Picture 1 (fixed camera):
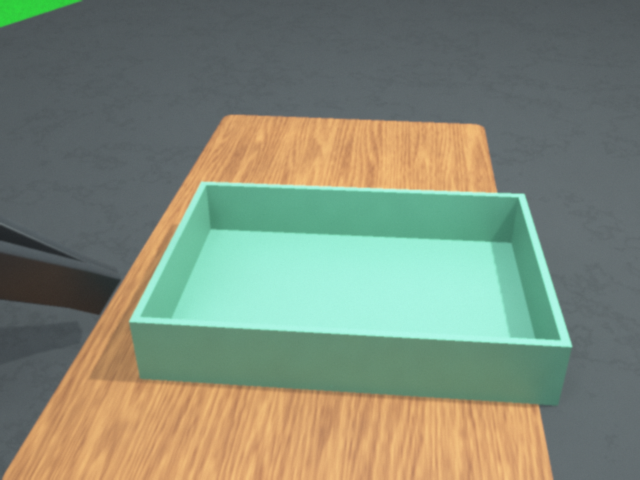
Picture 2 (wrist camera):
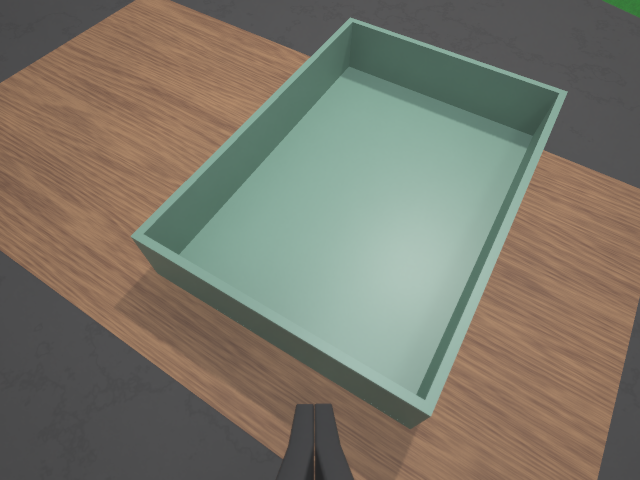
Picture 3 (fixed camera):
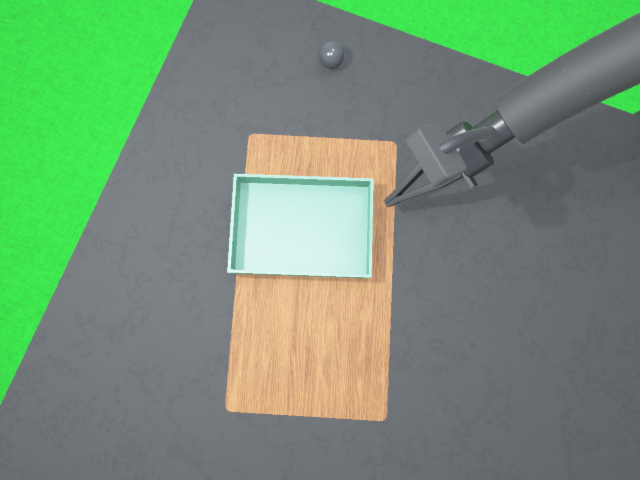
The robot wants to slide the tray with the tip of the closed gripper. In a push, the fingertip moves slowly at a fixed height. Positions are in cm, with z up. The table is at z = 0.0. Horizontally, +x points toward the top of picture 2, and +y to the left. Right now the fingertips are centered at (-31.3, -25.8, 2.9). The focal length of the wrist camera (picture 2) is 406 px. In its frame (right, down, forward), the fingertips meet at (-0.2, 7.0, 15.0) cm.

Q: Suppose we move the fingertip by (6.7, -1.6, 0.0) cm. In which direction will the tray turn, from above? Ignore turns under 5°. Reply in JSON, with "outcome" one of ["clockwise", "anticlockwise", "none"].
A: {"outcome": "none"}

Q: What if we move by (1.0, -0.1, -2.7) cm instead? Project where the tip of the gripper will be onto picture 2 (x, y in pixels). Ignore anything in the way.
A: (317, 412)
